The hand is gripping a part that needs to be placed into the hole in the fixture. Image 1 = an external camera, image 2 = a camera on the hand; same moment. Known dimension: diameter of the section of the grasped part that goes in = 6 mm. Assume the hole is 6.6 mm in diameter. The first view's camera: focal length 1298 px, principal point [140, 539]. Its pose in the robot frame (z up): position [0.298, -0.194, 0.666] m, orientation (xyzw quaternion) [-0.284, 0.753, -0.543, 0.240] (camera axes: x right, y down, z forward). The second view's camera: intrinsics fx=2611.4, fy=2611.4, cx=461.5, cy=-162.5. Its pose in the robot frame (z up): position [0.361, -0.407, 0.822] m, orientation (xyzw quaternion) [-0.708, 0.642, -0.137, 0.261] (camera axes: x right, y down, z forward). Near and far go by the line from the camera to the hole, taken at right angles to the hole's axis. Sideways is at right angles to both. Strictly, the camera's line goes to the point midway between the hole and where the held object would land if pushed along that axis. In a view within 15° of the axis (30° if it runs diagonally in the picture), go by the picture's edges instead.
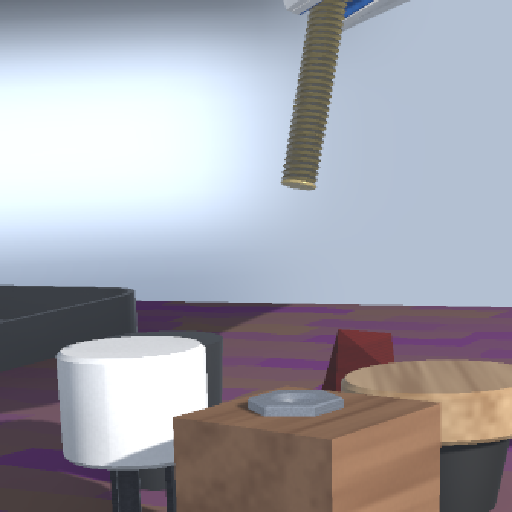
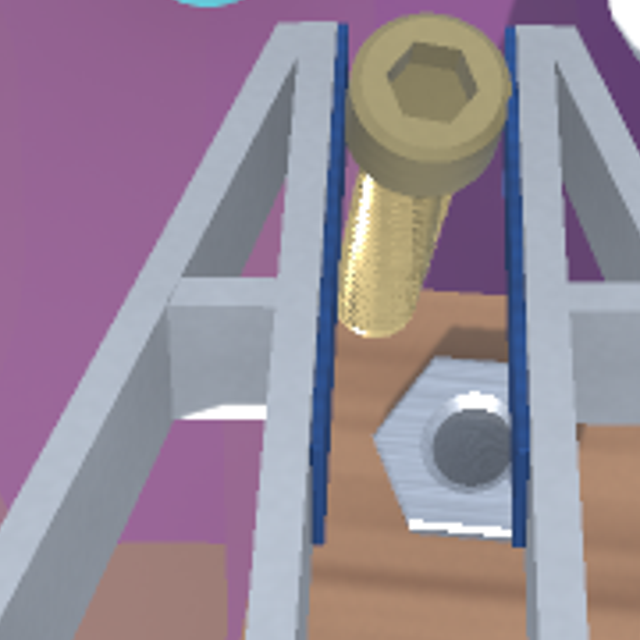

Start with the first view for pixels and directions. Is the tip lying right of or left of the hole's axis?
right

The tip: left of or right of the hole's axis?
right

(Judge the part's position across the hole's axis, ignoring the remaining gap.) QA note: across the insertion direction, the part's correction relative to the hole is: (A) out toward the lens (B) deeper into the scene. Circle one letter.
B

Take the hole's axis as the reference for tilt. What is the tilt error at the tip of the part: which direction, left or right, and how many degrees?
Left, 10.6°

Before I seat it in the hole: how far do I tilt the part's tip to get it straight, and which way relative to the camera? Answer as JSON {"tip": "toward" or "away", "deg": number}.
{"tip": "away", "deg": 11.4}

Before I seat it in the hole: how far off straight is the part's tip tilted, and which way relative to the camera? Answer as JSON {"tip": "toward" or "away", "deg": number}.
{"tip": "toward", "deg": 11.4}

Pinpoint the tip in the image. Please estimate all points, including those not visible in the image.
[298, 186]

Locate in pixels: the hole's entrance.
[295, 397]

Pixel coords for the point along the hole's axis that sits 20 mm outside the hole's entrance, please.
[293, 278]

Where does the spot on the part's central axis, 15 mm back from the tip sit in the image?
[314, 90]

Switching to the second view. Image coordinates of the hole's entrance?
[471, 443]

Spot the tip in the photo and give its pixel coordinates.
[373, 297]

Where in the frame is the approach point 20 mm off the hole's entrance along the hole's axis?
[433, 347]

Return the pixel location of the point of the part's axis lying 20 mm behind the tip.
[403, 188]

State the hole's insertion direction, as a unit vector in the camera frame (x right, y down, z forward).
[0.14, 0.54, 0.83]

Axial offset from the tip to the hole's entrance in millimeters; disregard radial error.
35 mm

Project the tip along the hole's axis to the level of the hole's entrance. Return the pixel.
[448, 472]

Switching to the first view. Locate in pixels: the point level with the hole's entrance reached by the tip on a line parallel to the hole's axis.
[301, 400]
